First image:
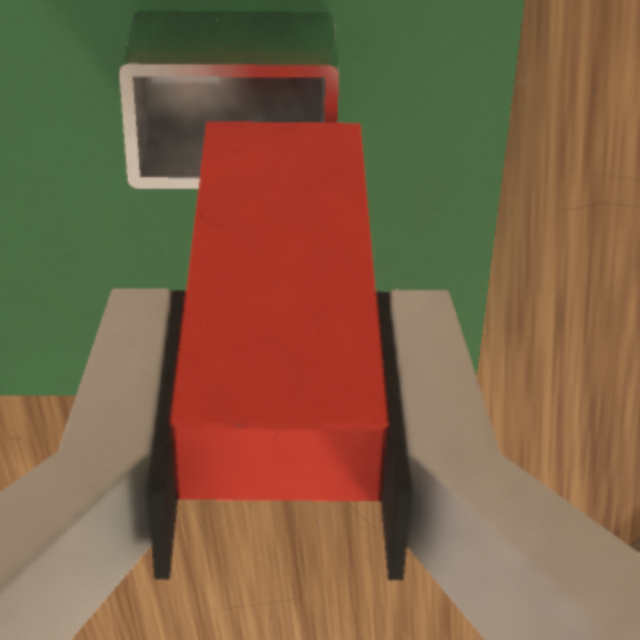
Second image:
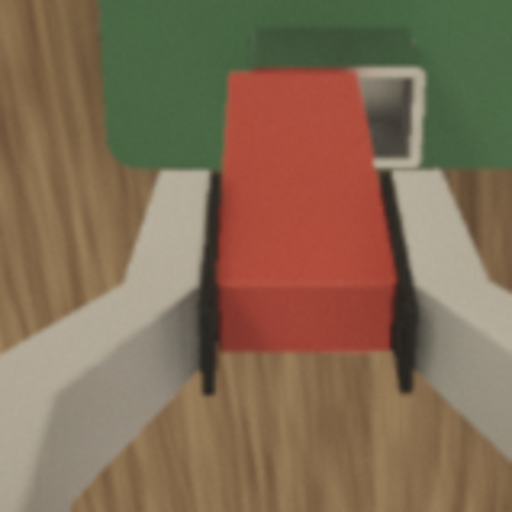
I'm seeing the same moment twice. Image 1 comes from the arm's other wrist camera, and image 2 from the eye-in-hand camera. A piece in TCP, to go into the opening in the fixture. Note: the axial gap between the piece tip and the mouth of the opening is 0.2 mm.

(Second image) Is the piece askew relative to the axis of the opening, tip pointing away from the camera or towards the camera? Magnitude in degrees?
Away, 0.4°

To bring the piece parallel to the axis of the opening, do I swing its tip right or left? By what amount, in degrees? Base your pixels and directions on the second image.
Right, 0.4°

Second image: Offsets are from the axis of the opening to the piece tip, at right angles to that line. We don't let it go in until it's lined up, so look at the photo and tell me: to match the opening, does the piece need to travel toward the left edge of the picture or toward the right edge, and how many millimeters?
Toward the right edge, 6 mm

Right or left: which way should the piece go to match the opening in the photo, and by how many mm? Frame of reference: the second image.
Right, 6 mm

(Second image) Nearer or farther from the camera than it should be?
nearer

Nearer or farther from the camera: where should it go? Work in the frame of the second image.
farther
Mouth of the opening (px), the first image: (230, 128)
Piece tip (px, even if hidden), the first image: (283, 154)
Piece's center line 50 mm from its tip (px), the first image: (279, 401)
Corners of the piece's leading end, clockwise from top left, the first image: (210, 123), (356, 124), (354, 185), (212, 184)
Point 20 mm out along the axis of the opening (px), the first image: (224, 208)
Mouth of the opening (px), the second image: (336, 119)
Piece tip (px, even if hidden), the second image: (293, 99)
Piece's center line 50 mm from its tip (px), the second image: (303, 274)
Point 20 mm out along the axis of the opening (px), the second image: (343, 180)
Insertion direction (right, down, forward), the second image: [-0.03, -0.34, 0.94]
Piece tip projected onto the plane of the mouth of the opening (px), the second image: (293, 98)
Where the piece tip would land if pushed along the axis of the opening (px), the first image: (283, 154)

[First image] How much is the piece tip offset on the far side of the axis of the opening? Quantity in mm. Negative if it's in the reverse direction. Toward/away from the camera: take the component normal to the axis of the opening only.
3

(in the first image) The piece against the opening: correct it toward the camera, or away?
toward the camera
